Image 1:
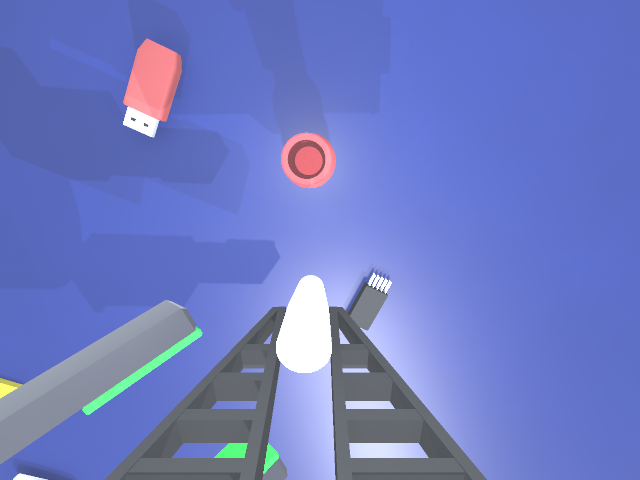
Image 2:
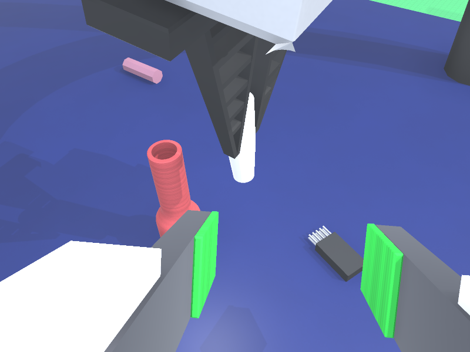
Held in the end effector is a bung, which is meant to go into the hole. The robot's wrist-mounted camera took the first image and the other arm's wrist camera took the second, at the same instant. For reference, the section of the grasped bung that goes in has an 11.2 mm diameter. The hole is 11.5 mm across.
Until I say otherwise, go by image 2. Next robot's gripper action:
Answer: Tilt the bung's rear end 3° to the right, pivoting on its tip. Move the bung 32.0 mm to the left and 24.3 mm away from the viewer. Then guide it straight in.
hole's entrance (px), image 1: [306, 159]
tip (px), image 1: [310, 287]
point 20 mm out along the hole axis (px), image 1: [304, 158]
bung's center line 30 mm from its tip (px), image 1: [305, 331]
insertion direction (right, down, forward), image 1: [-0.02, -0.25, 0.97]
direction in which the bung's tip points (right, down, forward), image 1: [0.01, -0.22, 0.97]
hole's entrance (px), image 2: [164, 150]
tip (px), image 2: [243, 175]
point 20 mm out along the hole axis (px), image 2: [156, 114]
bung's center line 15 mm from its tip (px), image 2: [241, 147]
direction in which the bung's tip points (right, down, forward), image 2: [0.08, 0.69, 0.72]
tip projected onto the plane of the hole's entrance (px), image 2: [243, 180]
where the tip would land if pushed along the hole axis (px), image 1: [310, 284]
